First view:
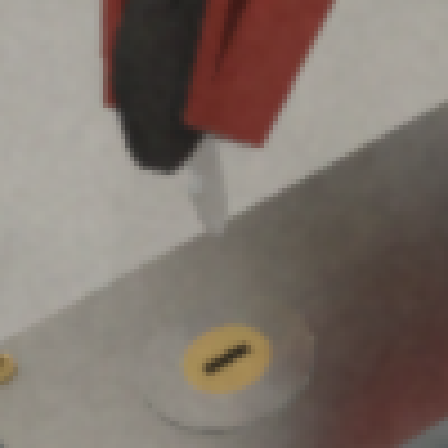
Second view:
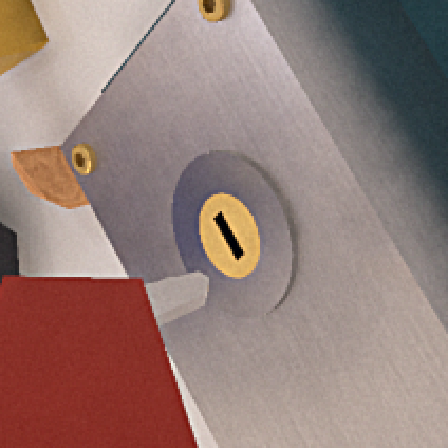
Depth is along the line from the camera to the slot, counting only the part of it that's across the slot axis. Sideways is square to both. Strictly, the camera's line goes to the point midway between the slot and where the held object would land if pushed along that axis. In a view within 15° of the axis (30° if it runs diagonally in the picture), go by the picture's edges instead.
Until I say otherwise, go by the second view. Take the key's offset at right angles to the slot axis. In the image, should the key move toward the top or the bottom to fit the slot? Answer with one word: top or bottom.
top
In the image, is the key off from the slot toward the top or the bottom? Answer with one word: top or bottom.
bottom
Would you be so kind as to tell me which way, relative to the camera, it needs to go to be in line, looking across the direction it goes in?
Away from the camera
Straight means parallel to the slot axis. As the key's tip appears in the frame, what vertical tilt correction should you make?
Tip tilted down
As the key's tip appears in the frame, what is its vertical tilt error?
Tip tilted up
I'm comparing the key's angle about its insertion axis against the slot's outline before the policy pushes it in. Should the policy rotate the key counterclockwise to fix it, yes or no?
No.
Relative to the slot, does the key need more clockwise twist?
Yes.
